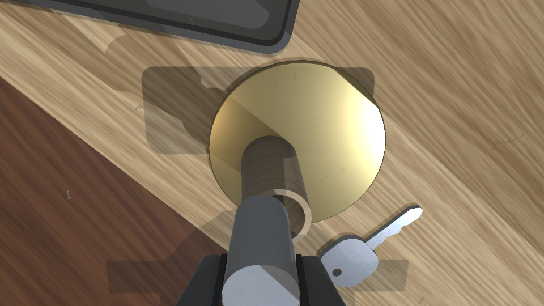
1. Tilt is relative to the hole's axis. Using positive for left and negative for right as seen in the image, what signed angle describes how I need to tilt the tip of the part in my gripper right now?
3°

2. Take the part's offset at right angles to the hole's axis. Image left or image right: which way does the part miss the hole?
Image left

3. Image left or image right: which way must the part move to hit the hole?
Image right

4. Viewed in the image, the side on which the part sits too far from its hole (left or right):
Left

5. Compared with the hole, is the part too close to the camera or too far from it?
Too close

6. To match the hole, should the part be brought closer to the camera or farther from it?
Farther

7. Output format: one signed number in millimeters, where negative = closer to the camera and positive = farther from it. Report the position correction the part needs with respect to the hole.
3.9
